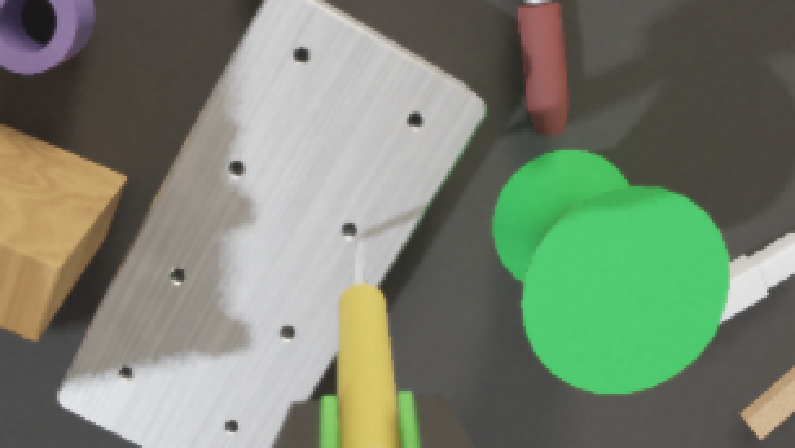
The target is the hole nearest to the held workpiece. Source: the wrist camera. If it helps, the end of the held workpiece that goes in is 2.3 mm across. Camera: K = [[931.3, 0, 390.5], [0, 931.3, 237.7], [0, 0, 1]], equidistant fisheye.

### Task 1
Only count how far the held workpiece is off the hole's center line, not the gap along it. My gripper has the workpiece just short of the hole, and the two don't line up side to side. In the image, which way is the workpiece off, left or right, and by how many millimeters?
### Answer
Right, 1 mm
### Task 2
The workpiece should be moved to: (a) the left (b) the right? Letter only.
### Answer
a
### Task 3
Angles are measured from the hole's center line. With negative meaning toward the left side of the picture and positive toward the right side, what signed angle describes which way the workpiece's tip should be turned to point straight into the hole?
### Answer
-2.4°
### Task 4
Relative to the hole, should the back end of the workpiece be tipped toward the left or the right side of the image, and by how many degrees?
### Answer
Toward the right side, 2.4 degrees
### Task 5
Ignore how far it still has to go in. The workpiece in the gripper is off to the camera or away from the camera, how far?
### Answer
Away from the camera, 2 mm.
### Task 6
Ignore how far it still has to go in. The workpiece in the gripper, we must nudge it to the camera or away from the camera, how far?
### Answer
To the camera, 2 mm.
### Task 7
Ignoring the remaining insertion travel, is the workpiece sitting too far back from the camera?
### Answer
Yes.
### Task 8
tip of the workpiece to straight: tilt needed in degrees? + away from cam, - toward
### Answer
+4.0°
